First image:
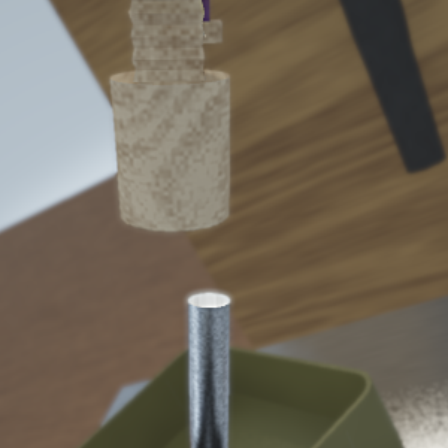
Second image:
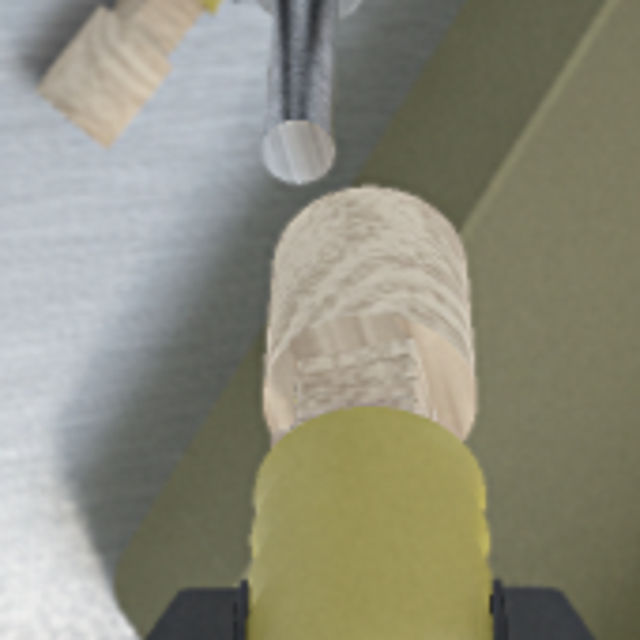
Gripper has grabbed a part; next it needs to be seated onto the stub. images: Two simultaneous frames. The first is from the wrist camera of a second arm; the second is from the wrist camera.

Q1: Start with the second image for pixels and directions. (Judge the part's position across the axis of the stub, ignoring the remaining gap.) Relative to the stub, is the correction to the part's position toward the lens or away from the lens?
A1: Toward the lens
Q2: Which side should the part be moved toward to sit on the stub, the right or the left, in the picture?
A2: left
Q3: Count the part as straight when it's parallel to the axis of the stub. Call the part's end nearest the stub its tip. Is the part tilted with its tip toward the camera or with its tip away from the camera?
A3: It's tilted 3° with its tip away from the camera.
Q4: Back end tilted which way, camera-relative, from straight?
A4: Toward the camera.
